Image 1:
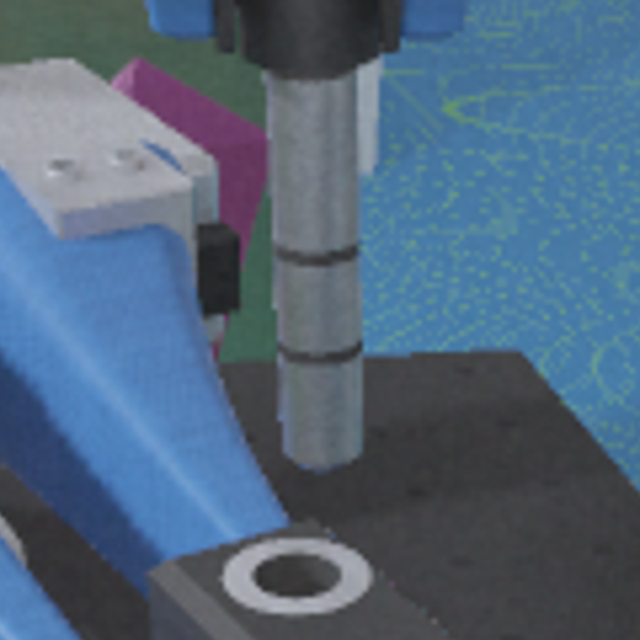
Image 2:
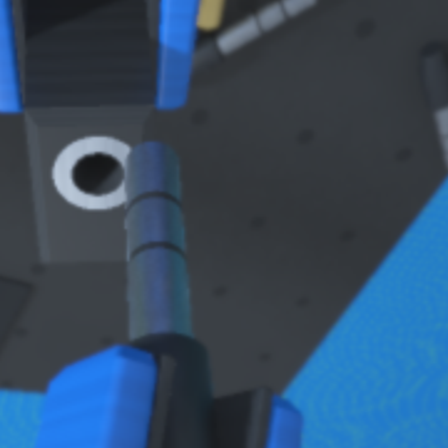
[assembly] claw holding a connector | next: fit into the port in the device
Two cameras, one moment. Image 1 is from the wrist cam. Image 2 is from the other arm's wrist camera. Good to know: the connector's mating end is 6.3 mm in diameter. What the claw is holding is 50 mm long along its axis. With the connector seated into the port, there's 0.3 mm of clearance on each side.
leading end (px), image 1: (323, 458)
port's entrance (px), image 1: (296, 575)
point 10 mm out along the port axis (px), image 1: (294, 456)
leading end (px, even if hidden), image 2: (150, 159)
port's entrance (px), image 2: (97, 174)
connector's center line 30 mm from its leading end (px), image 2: (162, 362)
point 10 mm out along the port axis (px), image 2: (99, 231)
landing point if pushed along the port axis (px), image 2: (148, 128)
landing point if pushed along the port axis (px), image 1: (324, 519)
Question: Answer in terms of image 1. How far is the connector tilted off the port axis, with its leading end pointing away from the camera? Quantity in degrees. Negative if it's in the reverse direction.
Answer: 0.0
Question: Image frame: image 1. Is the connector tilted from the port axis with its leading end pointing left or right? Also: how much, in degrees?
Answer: right, 1.0°
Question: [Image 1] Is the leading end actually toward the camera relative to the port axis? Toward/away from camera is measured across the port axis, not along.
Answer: no
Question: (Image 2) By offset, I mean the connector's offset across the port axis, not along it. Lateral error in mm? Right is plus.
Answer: 6.6 mm
